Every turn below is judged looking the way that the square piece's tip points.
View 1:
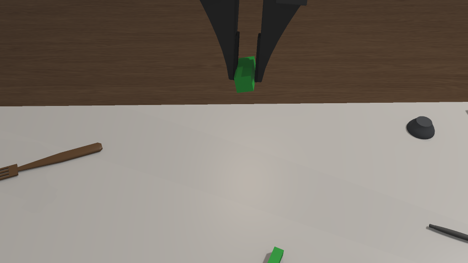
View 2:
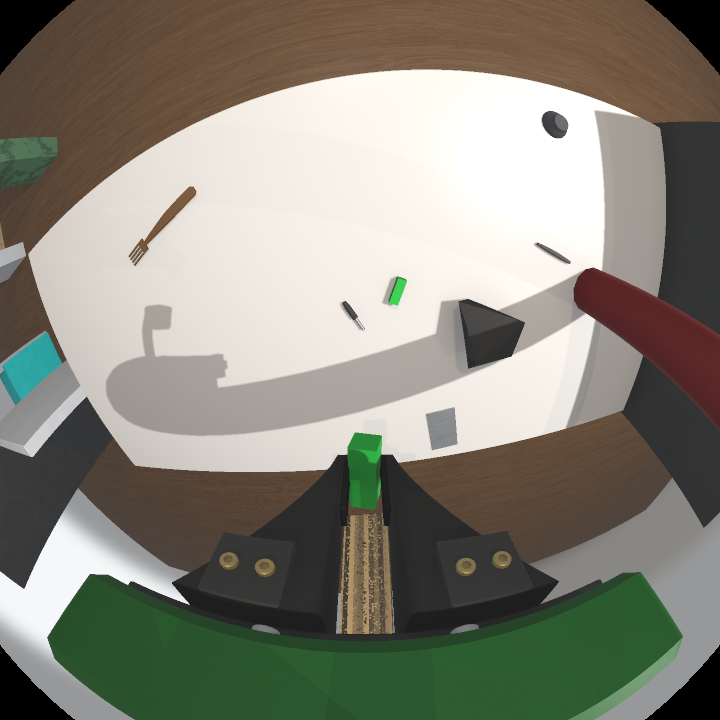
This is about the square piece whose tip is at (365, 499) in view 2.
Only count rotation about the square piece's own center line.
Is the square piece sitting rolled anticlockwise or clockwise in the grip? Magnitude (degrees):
Clockwise, 13°
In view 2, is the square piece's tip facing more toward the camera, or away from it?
Away
